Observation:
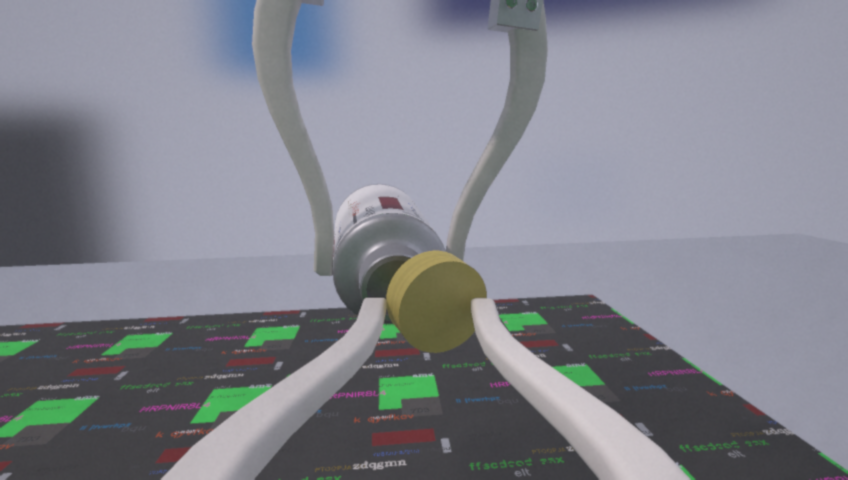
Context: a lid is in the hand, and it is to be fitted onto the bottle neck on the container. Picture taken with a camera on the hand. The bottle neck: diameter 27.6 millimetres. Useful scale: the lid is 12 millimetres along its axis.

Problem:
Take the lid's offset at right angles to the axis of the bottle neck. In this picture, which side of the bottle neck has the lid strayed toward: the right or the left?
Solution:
It has strayed toward the right.

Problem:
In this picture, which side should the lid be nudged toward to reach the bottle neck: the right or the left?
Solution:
It should be nudged toward the left.

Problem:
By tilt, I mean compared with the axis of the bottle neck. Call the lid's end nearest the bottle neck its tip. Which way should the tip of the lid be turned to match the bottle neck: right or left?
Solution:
Right

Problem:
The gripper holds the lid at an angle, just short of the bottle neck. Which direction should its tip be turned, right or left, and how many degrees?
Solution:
Right, 13.4 degrees

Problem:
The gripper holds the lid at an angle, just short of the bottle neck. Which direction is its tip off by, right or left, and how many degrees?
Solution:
Left, 13.4 degrees

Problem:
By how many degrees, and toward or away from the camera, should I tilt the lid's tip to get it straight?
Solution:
5.4 degrees, away from the camera.

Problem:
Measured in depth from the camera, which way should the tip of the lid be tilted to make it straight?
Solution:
Away from the camera
